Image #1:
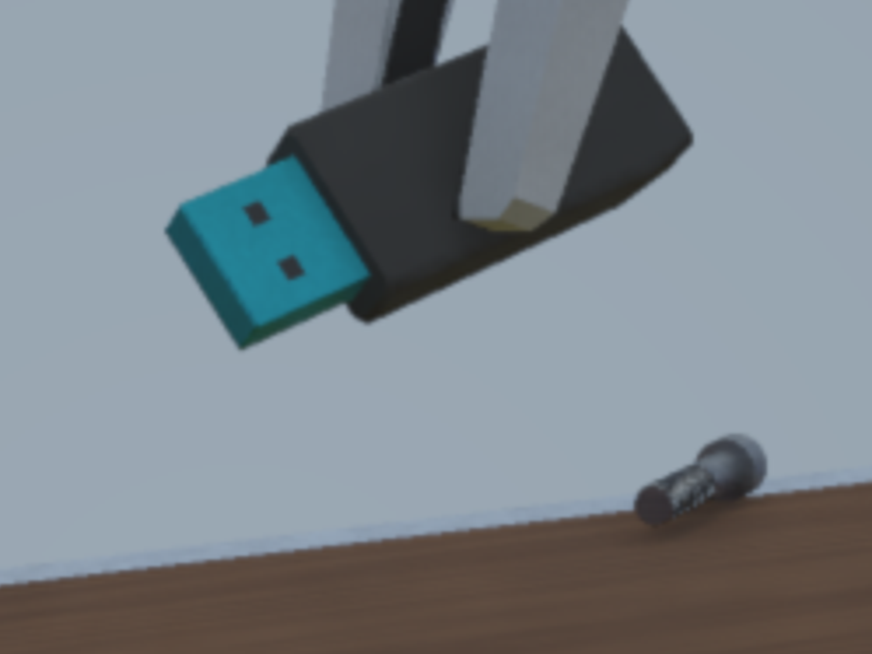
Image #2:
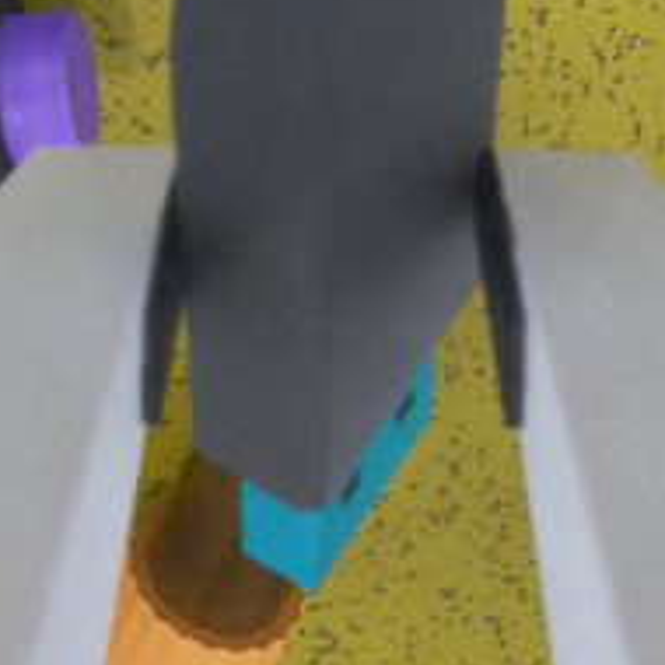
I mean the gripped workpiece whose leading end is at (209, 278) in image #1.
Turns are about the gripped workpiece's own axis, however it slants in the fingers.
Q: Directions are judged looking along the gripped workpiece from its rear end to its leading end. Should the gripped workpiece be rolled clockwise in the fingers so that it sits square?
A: no
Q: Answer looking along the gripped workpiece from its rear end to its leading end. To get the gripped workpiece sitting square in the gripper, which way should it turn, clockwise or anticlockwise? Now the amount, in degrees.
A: anticlockwise, 32°
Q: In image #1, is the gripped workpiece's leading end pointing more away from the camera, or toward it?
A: toward
